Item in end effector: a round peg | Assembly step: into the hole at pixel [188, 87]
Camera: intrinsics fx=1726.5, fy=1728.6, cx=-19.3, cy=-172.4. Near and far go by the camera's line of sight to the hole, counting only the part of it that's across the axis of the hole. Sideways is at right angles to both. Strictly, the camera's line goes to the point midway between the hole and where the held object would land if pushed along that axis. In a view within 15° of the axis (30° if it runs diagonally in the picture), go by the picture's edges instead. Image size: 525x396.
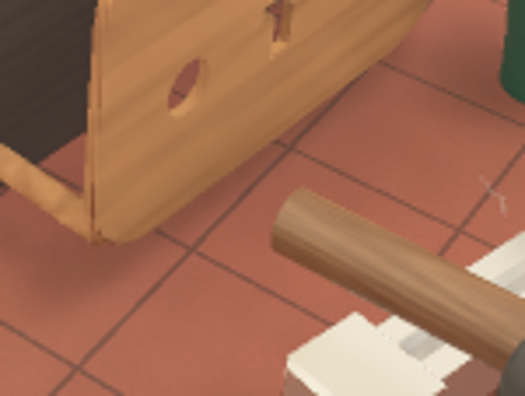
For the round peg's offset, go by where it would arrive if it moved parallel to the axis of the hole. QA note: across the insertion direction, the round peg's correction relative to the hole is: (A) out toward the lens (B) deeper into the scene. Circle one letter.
B
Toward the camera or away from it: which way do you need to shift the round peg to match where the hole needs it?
Away
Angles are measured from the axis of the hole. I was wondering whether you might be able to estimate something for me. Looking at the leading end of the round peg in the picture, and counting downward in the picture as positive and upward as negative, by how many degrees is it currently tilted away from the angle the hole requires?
+5°
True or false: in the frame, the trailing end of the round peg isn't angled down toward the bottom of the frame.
True
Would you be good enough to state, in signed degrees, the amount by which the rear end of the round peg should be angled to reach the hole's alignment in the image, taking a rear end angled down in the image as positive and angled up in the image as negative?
+5°
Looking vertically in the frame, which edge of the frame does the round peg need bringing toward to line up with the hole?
The top edge
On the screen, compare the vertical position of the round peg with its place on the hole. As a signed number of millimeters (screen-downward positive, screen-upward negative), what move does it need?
-8.9 mm
